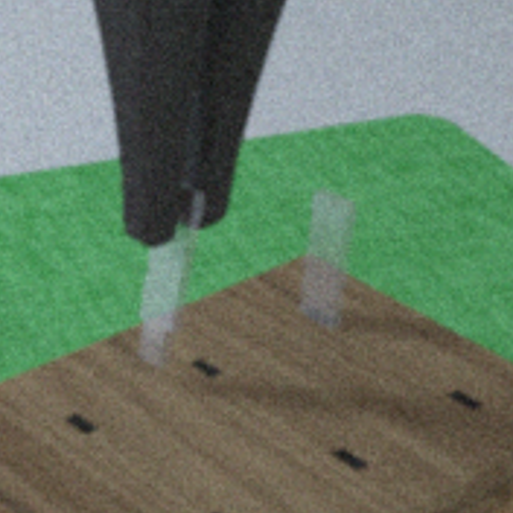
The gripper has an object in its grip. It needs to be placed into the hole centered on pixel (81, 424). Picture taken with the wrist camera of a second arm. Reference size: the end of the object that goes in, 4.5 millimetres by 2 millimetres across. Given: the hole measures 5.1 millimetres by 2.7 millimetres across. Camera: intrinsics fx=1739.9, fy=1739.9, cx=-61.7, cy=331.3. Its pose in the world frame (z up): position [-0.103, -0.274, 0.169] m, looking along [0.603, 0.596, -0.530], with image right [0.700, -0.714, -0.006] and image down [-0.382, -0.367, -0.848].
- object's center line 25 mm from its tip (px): [180, 202]
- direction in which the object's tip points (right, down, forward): [-0.12, 0.92, 0.36]
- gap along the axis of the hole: 3 mm
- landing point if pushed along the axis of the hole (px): [151, 379]

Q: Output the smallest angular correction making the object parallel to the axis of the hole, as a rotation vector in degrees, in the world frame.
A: [2, -12, 0]

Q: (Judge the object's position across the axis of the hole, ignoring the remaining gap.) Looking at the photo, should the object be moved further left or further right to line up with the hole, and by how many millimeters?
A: Further left, 10 mm

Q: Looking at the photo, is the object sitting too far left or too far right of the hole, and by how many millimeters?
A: Too far right, 10 mm

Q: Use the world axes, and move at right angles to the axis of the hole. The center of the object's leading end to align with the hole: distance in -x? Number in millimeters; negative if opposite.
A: 16

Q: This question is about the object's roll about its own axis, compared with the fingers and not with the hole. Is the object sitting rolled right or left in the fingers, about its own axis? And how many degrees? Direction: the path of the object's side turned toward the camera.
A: Hard to tell from this view: probably between 19° left and 20° right. I'd look again from closer, or from another side.

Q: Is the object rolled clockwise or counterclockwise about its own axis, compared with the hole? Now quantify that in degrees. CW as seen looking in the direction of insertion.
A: Hard to tell from this view: somewhere between 16° clockwise and 22° counterclockwise. I'd look again from closer, or from another side.

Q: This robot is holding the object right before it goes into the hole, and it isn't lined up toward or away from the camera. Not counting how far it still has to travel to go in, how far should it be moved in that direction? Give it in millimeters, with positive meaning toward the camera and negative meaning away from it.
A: +13 mm

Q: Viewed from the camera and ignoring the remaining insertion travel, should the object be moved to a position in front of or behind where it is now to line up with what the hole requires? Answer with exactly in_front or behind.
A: in_front

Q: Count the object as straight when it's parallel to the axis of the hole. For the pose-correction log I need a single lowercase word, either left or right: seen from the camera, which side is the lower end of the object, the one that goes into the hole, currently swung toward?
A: left

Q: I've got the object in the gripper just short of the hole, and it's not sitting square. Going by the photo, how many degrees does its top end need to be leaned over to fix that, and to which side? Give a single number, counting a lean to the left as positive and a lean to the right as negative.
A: 6°

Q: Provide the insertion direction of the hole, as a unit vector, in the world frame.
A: [0.00, 0.00, -1.00]

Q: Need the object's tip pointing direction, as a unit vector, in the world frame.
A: [-0.21, -0.04, -0.98]

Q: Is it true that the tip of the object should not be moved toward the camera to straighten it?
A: Yes

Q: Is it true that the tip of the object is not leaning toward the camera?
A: No

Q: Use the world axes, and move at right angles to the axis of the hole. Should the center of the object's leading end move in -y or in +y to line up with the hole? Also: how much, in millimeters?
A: 0 mm
